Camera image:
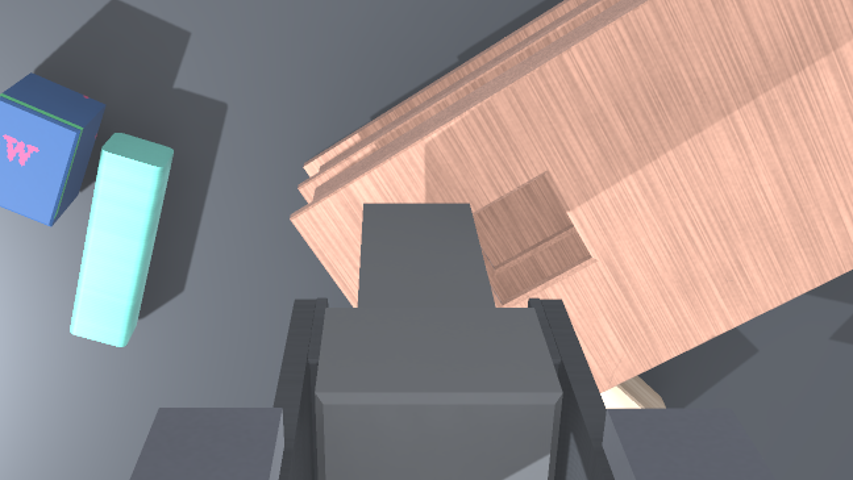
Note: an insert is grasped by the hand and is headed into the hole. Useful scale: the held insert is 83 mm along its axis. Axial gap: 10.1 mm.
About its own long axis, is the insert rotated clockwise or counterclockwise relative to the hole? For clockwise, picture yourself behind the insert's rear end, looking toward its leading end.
Clockwise
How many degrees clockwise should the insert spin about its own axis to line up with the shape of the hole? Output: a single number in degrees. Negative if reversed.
-32
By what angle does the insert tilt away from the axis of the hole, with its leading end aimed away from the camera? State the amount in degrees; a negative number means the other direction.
+2
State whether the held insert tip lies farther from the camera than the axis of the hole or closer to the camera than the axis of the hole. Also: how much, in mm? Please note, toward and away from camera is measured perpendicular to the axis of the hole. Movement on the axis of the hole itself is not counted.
7.3 mm closer
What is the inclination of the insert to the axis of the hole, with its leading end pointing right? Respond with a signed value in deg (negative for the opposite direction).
-1
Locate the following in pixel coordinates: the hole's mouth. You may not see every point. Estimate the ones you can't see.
[523, 244]
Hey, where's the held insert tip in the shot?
[415, 250]
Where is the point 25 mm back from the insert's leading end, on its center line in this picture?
[419, 302]
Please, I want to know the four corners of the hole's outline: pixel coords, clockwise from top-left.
[452, 229], [545, 176], [593, 259], [502, 307]
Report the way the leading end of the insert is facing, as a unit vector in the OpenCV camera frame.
[0.01, -0.46, 0.89]
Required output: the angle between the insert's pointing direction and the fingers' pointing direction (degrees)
0
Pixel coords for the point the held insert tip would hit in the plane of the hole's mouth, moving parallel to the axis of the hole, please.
[414, 231]
